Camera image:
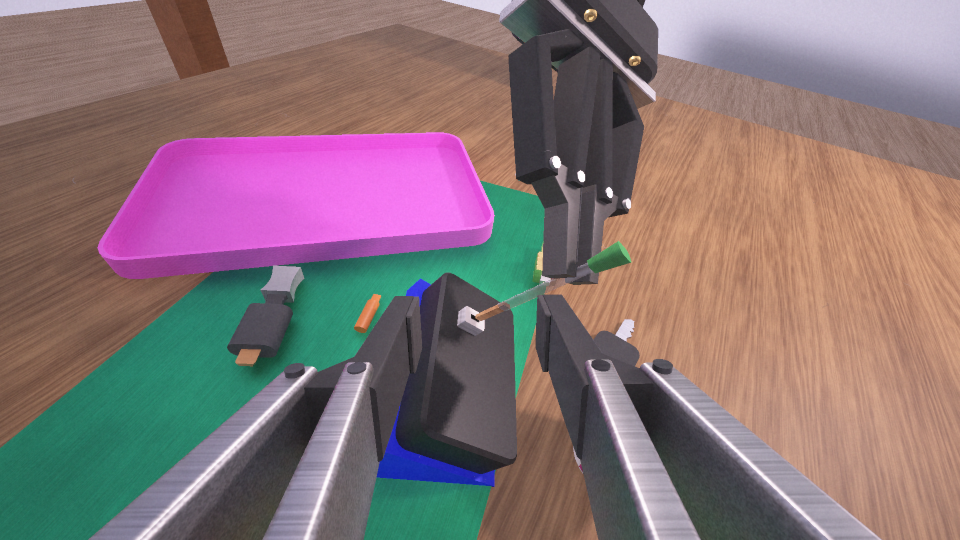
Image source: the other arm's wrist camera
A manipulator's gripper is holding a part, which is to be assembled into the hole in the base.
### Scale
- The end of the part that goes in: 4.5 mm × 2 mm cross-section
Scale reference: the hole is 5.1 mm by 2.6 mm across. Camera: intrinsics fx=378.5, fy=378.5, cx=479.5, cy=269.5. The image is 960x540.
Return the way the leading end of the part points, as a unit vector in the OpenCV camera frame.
[-0.76, 0.41, 0.51]
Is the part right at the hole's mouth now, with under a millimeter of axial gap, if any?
yes
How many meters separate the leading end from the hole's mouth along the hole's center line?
0.0009 m
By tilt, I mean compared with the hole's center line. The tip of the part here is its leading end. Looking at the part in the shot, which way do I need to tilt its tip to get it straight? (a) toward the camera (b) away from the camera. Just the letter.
b
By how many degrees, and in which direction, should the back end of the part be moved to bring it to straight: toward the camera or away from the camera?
4°, toward the camera
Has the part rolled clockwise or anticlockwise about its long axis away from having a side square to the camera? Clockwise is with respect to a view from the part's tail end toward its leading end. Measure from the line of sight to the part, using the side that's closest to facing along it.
clockwise
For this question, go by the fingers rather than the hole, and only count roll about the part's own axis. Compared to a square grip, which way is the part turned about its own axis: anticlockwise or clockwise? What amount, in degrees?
Hard to tell from this view: somewhere between 26° clockwise and 14° anticlockwise. A closer look or another angle would help.
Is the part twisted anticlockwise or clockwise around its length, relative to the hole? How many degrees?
Unclear from this view: probably between 3° anticlockwise and 43° anticlockwise. A closer look or another angle would help.
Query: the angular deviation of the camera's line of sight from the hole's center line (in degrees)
51°
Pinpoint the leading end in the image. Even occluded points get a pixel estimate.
(478, 318)
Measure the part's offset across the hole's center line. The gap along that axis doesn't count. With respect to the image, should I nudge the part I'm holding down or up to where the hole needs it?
up
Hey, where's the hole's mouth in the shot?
(475, 318)
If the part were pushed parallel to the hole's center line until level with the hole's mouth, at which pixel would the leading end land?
(476, 318)
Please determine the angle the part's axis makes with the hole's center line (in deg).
9°
